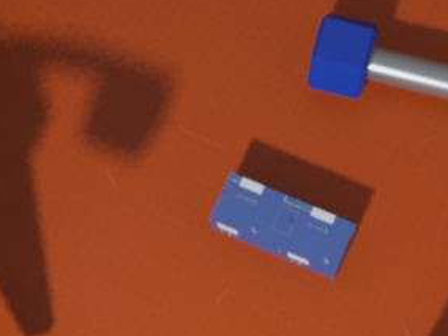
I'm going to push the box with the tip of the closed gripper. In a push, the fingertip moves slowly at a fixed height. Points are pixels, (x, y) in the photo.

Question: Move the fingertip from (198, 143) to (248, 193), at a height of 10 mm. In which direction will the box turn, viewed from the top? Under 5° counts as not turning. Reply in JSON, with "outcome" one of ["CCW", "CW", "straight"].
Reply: {"outcome": "straight"}
